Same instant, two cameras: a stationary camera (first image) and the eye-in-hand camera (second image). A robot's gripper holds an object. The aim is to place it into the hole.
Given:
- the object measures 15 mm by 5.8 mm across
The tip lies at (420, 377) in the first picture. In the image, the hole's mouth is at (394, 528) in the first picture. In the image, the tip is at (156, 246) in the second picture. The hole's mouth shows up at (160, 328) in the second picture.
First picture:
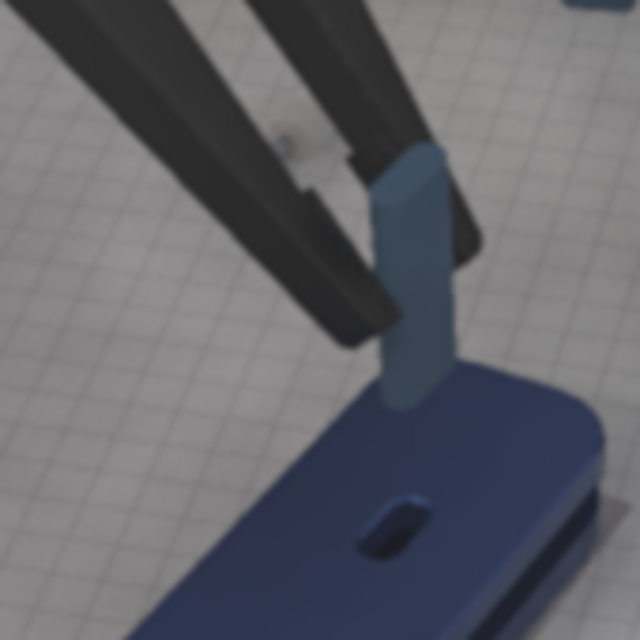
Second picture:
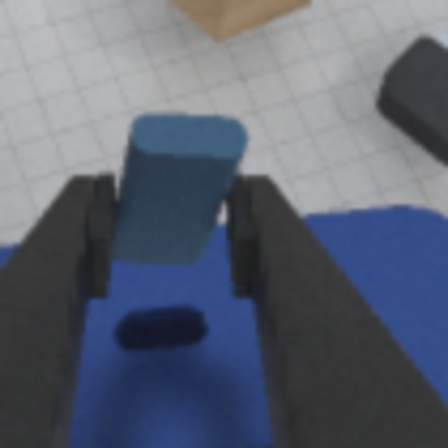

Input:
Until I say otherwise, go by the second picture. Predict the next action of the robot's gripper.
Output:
Swing the object's back end 7.4° left, pivoting on its tip. Twist it 6.1° counterclockwise, as seen from its back end. Move the object 3.8 mm towards the camera. Then push it straight in.
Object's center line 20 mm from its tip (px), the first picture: (413, 271)
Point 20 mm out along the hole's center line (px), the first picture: (396, 421)
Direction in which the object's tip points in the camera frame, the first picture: [0.04, 0.66, 0.75]
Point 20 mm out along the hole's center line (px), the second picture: (158, 290)
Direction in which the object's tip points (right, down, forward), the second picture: [-0.12, 0.43, 0.89]
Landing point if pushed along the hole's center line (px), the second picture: (158, 307)
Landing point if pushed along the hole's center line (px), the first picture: (416, 536)
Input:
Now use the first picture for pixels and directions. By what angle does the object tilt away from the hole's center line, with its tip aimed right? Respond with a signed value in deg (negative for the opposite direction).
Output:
3.4
